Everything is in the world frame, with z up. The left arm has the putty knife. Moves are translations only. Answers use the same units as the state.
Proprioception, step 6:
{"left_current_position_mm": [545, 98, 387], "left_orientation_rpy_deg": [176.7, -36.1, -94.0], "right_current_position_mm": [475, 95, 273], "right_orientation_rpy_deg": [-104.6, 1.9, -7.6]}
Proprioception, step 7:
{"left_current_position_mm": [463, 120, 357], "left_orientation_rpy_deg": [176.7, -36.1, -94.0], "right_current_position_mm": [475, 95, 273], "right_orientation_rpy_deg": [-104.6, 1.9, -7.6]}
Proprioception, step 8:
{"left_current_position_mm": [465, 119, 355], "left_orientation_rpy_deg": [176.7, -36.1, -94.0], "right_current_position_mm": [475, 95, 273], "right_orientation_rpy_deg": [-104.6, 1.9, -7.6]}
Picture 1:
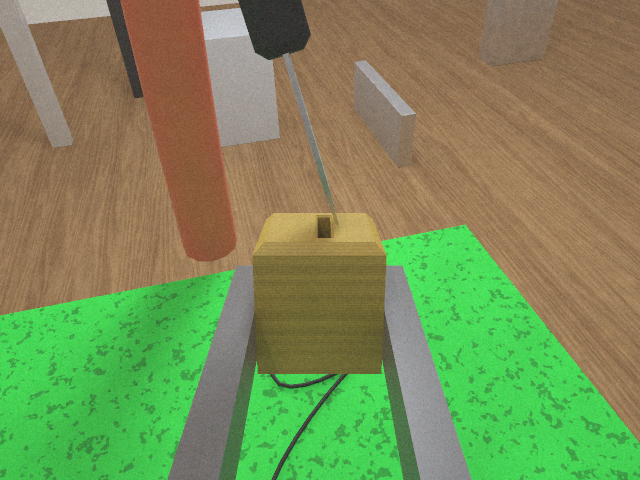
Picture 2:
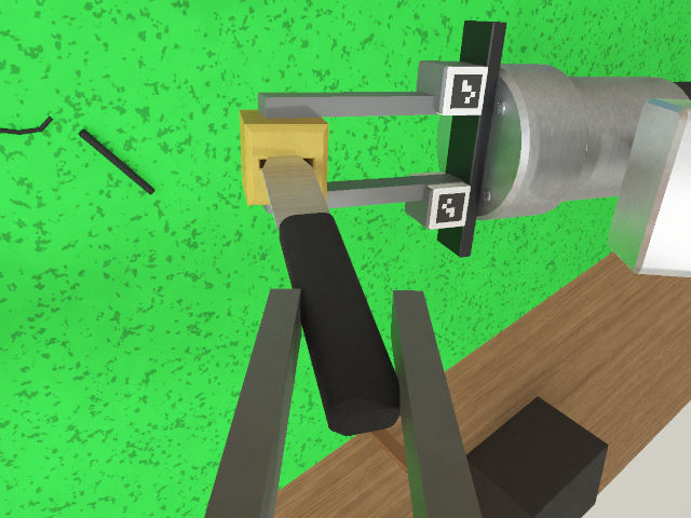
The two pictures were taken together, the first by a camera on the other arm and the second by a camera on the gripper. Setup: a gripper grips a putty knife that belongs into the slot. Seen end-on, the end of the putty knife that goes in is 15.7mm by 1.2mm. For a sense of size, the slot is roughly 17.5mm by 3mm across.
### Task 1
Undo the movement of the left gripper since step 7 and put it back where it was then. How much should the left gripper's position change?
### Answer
[-2, 1, 2]

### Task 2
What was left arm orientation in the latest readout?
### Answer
[176.7, -36.1, -94.0]

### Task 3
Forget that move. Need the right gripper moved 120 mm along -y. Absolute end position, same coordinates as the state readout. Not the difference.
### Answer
[475, -25, 273]
